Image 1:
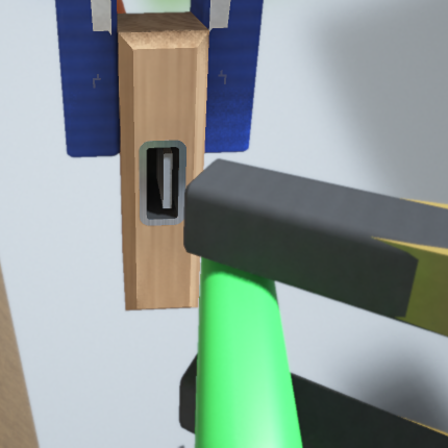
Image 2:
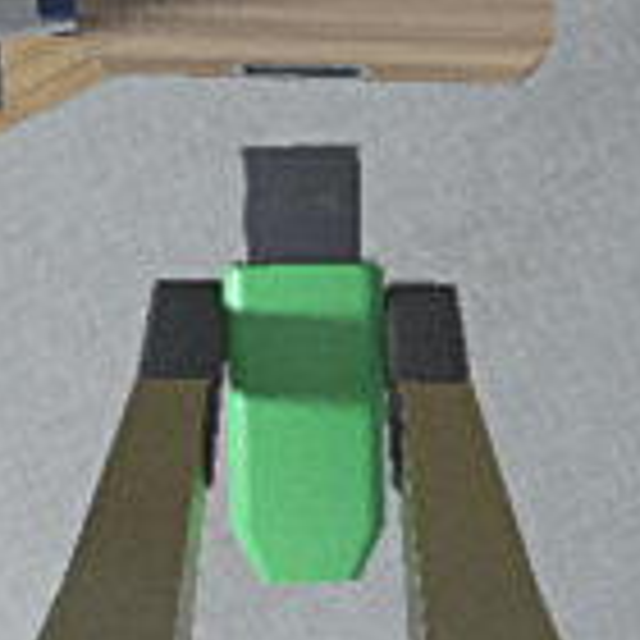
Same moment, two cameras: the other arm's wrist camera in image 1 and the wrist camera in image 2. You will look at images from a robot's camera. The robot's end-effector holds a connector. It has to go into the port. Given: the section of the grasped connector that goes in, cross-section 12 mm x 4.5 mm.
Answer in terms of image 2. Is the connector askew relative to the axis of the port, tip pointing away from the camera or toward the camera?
toward
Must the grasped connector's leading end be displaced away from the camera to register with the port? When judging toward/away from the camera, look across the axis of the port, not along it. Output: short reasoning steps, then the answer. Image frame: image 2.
Image 2: tip at (300, 145), port at (301, 71)
Image 1: tip at (228, 213), port at (162, 184)
Let g be the gap along the axis, d the offset away from image 2's camera, and s the offset to the right in image 2
s ≈ 0.1 mm
In image 2 it looks 7.5 mm out along the axis: 0.98 g + 0.21 d = 7.5
In image 1 it looks 8.1 mm across the axis (right is positive): -0.98 d - 0.21 s = 8.1
Solving: g = 9.4 mm, d = -8.3 mm
Final answer: yes
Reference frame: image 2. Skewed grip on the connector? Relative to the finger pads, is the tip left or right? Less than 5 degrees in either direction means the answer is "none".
none
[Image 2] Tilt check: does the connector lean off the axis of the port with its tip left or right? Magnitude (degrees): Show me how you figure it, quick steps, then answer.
Tip at (300, 145)
30 mm back along its center line: (307, 433)
If it were straight, that would be at (293, 439)
The difference has a component of 14.2 px right
At about 9.71 px/mm, that's 14.2 / 9.71 = 1.5 mm
Its tail end leans asin(1.5 / 30) = 3° that way, so its tip points left
Final answer: left, 3 degrees
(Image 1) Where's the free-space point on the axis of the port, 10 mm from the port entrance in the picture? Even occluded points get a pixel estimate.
(169, 217)
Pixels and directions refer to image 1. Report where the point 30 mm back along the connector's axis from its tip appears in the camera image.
(237, 399)
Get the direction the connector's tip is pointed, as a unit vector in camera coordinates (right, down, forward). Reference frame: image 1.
[0.14, -0.42, 0.90]
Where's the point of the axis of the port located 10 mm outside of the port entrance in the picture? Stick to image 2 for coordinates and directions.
(299, 163)
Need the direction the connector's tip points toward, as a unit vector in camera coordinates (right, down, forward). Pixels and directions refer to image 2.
[-0.02, -0.99, -0.14]
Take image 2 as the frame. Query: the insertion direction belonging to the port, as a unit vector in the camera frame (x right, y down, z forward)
[0.02, -1.00, 0.05]
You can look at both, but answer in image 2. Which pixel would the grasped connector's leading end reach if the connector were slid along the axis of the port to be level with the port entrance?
(302, 53)
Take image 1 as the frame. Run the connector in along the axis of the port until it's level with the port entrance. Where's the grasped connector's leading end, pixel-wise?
(215, 183)
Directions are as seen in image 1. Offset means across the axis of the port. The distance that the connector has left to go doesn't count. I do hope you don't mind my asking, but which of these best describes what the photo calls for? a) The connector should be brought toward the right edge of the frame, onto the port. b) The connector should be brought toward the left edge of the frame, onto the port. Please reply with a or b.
b
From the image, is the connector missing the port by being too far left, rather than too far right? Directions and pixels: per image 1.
No
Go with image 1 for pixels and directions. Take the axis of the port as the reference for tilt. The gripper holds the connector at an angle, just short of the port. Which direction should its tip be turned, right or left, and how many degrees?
Left, 11 degrees
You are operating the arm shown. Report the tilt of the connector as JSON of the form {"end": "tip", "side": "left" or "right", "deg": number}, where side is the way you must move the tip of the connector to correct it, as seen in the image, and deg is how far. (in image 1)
{"end": "tip", "side": "left", "deg": 11}
